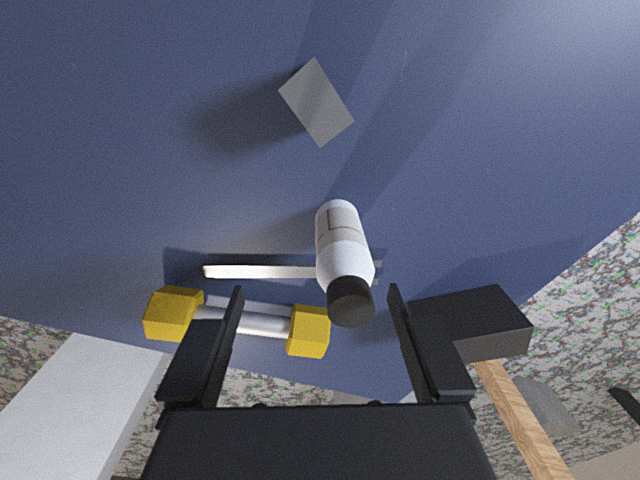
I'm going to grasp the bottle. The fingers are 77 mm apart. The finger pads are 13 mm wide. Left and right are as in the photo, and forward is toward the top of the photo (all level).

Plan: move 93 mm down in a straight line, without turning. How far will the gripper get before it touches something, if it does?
About 61 mm
